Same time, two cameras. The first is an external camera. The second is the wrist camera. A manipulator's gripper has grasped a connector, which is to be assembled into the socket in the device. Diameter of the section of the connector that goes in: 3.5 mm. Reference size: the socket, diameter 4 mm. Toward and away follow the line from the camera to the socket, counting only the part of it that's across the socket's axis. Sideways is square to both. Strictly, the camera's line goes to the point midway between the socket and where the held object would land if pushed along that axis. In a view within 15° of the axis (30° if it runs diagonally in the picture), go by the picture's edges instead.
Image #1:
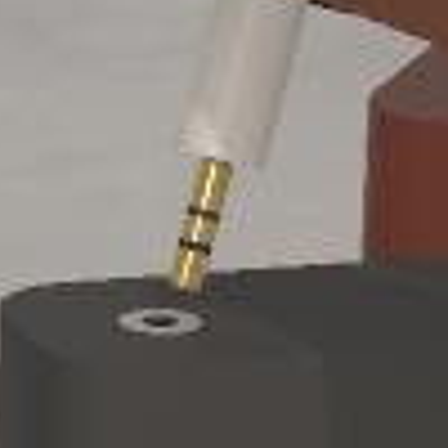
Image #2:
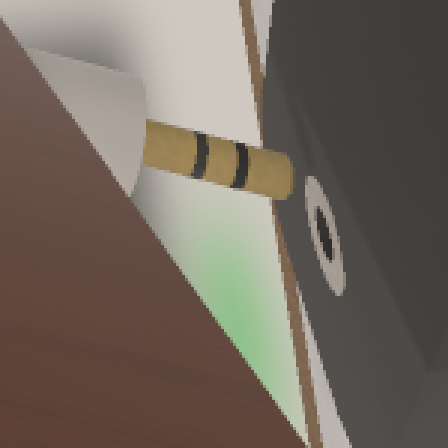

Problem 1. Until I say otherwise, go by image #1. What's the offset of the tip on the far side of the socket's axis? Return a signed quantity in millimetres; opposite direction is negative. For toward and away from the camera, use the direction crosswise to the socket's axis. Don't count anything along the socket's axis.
+3.9

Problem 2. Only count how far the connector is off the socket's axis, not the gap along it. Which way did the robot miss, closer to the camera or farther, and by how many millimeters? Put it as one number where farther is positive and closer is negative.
+3.9 mm

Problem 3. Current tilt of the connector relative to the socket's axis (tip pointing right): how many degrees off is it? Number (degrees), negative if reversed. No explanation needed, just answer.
-13

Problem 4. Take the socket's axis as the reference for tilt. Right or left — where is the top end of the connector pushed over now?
It is pushed over to the right.

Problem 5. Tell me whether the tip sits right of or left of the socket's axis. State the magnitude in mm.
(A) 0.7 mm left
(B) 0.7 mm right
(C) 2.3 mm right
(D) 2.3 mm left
C

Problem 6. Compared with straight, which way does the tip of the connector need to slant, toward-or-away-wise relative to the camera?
Away from the camera

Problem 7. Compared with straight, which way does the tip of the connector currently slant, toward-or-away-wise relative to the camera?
Toward the camera

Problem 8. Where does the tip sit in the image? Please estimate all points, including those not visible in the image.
[183, 289]

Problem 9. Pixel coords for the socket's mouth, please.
[160, 321]

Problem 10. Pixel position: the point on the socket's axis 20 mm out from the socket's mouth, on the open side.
[167, 135]

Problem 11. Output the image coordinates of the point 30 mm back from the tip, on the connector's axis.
[258, 12]

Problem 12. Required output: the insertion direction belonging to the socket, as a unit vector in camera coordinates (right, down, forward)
[-0.05, 0.98, 0.18]

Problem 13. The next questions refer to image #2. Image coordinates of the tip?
[288, 178]

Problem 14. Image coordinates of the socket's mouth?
[324, 233]

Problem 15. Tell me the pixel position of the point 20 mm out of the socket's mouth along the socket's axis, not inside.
[88, 257]

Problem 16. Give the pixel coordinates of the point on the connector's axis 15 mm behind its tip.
[118, 135]

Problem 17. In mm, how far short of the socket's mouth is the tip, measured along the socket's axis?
2.3 mm

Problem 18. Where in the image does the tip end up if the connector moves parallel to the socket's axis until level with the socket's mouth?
[315, 176]

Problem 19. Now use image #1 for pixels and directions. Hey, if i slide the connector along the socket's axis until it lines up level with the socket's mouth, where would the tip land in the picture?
[182, 311]
